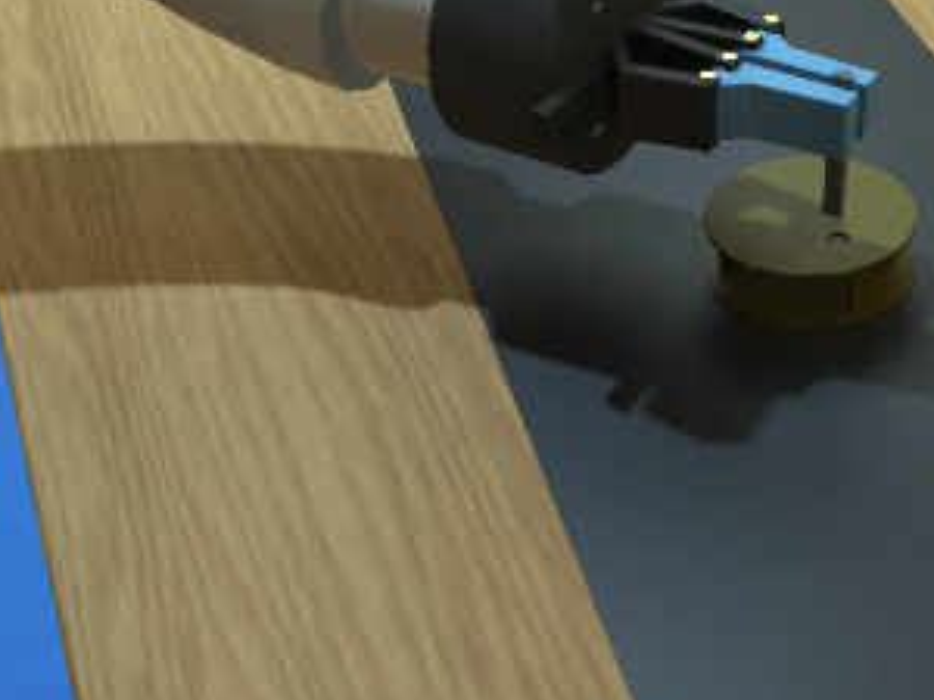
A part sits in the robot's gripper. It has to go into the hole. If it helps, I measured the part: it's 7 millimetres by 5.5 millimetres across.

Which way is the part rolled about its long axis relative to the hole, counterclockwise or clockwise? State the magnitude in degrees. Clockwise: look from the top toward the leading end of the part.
Unclear from this view: somewhere between 29.0° clockwise and 31.0° counterclockwise. A closer look or another angle would help.
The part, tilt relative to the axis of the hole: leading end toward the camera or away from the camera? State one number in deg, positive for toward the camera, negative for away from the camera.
2.3
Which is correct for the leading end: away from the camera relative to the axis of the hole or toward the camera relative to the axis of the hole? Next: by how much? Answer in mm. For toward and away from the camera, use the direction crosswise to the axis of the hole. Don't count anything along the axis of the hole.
Toward, 1.8 mm
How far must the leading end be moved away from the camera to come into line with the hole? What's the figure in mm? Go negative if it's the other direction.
1.8
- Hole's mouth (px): (838, 238)
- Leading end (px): (832, 213)
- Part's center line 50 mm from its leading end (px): (842, 76)
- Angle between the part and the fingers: 90.0°
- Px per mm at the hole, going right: 3.0
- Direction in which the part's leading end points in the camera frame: [-0.05, 0.81, 0.58]
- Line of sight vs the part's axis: 58.4°
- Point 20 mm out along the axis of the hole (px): (838, 187)
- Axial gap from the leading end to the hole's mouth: 11.4 mm
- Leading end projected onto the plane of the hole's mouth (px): (832, 241)
